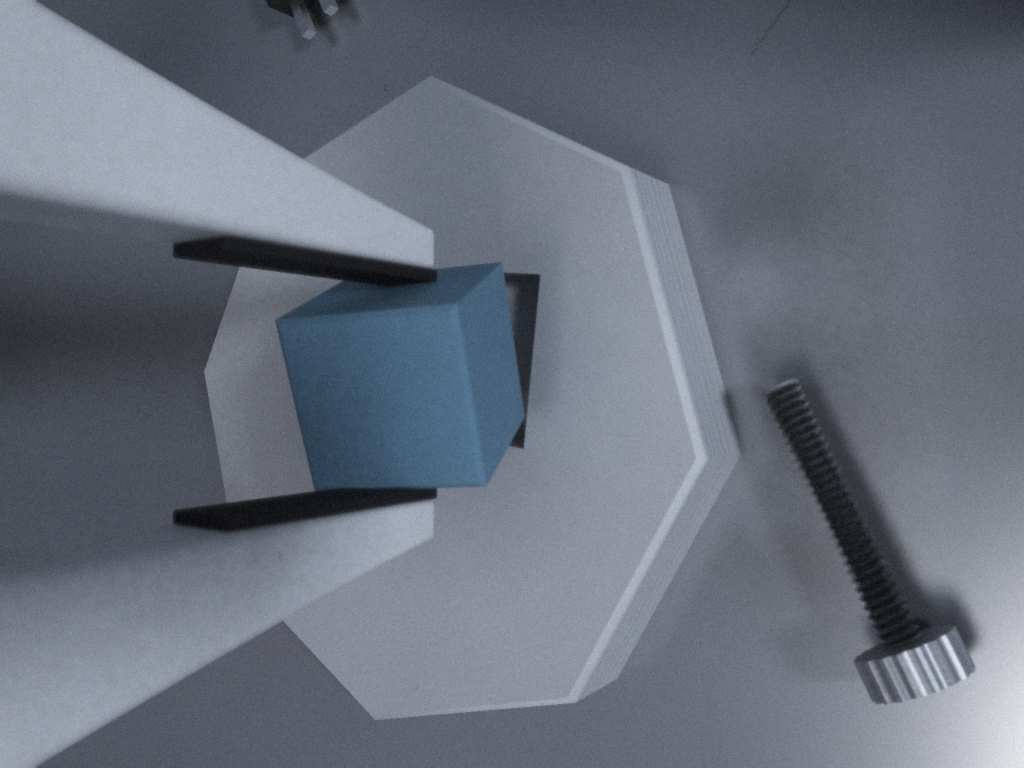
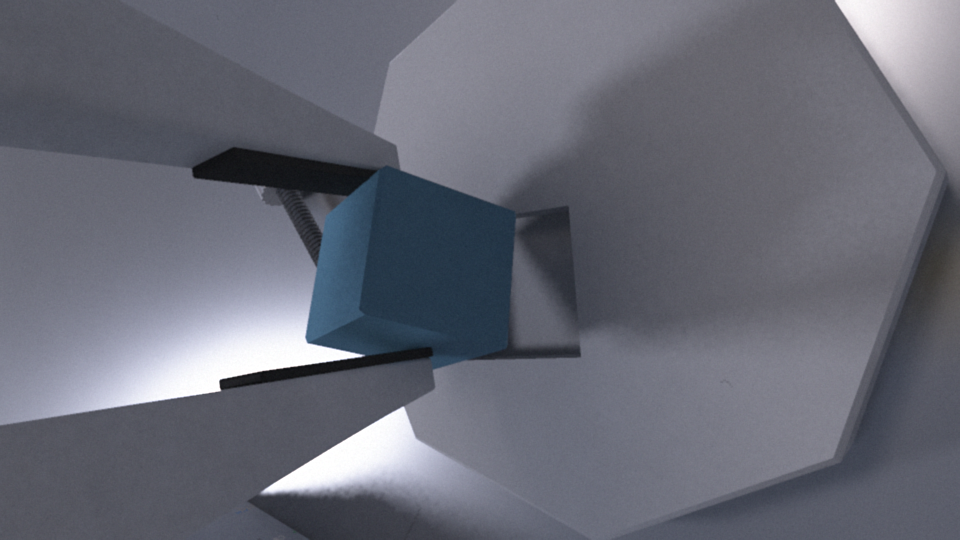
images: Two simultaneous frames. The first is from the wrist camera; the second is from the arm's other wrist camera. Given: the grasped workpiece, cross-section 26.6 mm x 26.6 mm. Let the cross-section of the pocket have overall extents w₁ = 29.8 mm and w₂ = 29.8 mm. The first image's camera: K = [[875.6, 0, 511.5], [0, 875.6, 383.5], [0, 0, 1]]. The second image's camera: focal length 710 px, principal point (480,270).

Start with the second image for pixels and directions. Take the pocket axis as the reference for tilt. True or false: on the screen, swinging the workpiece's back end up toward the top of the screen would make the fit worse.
True

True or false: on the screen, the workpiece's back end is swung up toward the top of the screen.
True

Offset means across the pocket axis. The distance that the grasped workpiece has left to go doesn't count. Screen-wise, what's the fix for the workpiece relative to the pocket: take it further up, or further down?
Take it further up on the screen.

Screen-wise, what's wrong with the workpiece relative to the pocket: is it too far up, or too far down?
It's too far down on the screen.

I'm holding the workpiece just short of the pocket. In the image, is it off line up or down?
down

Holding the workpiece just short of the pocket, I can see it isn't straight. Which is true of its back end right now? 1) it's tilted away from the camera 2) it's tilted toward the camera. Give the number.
1

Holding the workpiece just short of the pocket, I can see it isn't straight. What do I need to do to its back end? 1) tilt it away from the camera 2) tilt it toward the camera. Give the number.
2

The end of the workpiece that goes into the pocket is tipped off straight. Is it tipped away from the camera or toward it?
toward

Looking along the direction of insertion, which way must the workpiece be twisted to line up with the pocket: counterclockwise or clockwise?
clockwise

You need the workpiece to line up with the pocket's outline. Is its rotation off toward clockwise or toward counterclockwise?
It's off toward counterclockwise.

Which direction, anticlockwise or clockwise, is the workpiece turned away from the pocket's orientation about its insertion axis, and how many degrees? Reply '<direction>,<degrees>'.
anticlockwise,7

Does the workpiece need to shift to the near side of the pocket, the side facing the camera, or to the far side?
near

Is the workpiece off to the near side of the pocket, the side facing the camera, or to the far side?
far

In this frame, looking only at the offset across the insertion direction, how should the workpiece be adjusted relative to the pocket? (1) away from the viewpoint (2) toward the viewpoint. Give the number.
2
